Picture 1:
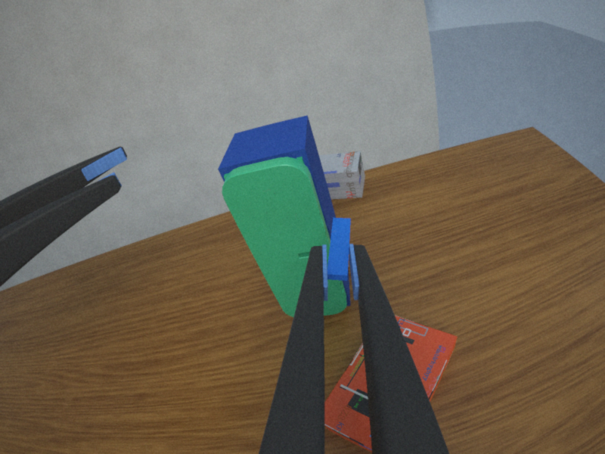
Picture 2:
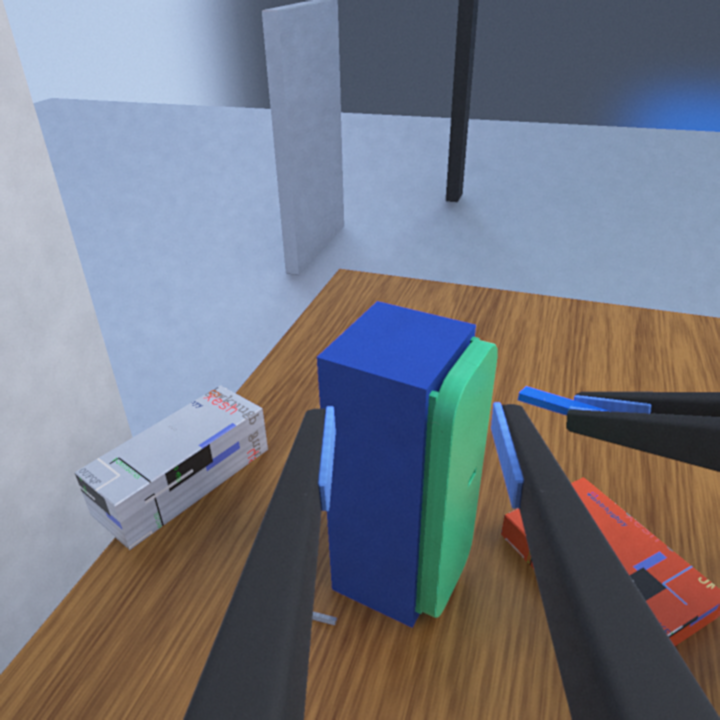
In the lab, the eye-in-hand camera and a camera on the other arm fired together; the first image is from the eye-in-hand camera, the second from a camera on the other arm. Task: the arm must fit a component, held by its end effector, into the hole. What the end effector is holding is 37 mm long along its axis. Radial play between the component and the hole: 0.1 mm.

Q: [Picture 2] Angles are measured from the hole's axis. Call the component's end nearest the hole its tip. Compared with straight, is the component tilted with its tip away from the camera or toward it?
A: It's tilted with its tip away from the camera.

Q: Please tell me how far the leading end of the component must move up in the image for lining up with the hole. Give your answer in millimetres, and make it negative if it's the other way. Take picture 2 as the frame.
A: -39

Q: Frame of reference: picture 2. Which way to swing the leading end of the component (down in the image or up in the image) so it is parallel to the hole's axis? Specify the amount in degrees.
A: Down, 2°

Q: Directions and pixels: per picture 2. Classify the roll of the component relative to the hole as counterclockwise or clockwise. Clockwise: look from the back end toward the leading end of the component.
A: Clockwise

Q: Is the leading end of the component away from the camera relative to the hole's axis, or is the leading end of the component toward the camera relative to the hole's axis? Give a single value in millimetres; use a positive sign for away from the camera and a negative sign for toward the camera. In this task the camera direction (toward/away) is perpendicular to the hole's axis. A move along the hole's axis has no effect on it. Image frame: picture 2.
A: 1

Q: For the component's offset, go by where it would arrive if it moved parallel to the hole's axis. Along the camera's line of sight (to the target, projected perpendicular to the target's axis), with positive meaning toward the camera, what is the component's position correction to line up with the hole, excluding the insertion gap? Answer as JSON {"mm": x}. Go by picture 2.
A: {"mm": 1}
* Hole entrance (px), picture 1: [306, 255]
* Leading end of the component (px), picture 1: [341, 220]
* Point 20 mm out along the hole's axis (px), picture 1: [304, 281]
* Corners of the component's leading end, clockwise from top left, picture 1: [333, 217], [350, 218], [350, 223], [333, 222]
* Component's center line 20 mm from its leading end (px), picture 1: [339, 248]
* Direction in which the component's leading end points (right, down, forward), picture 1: [0.14, -0.65, 0.74]
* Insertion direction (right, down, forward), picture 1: [0.04, -0.67, 0.74]
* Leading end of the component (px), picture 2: [521, 393]
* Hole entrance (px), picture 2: [472, 476]
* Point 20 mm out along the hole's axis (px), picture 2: [519, 493]
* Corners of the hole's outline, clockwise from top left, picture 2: [476, 467], [475, 473], [468, 486], [468, 480]
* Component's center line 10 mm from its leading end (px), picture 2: [545, 400]
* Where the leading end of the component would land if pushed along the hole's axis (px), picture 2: [500, 387]
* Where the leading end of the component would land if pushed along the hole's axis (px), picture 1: [341, 209]
